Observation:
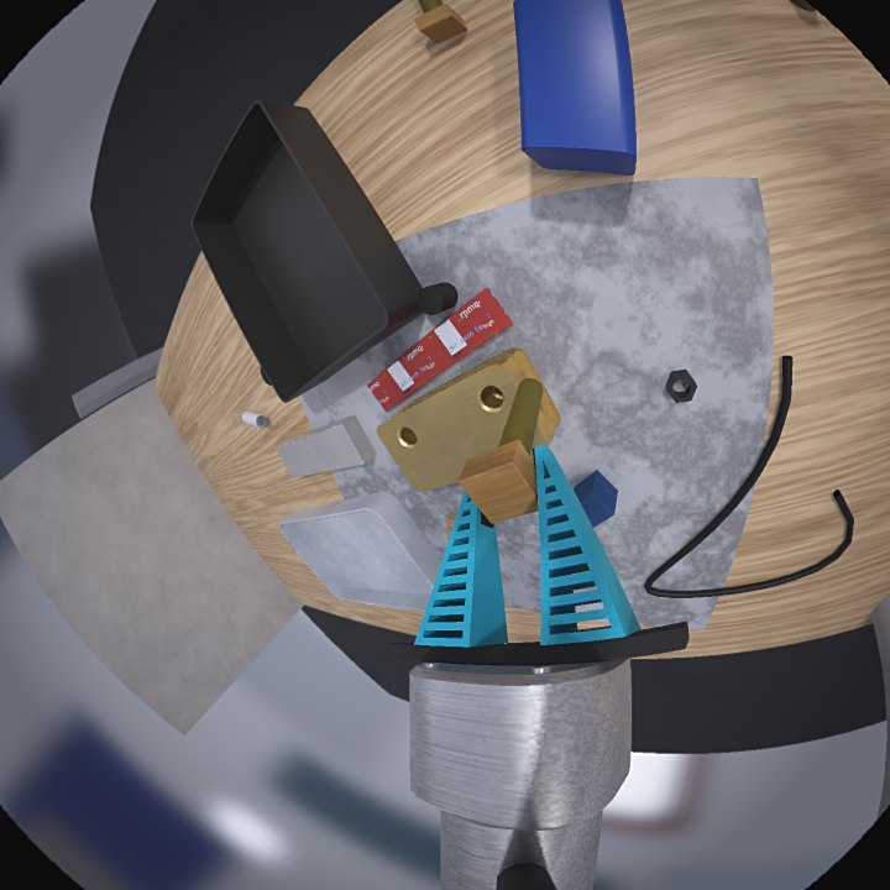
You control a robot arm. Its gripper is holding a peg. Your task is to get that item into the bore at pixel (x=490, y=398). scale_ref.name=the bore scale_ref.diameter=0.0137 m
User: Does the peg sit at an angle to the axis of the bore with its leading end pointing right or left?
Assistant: Left
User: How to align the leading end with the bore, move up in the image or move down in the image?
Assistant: Down
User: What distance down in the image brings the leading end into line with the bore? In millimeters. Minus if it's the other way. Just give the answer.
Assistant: 13.3
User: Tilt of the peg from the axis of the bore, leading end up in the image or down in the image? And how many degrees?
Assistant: 2.6 degrees up
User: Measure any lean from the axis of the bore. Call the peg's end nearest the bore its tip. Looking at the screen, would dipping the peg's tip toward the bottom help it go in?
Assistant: Yes
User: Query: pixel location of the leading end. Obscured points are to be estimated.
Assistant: (530, 388)
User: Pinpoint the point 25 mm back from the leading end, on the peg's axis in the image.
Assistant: (524, 412)
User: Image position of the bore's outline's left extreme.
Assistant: (479, 396)
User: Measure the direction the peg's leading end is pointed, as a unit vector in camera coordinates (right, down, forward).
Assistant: [0.31, -0.57, 0.76]
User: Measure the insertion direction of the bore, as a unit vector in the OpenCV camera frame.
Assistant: [0.46, -0.50, 0.73]
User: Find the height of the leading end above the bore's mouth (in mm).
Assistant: 4.1
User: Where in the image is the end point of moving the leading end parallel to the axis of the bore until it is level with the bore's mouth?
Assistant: (532, 385)
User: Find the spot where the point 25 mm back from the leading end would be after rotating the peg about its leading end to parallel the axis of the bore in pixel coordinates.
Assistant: (516, 408)
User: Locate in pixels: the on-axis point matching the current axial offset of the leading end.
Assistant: (488, 401)
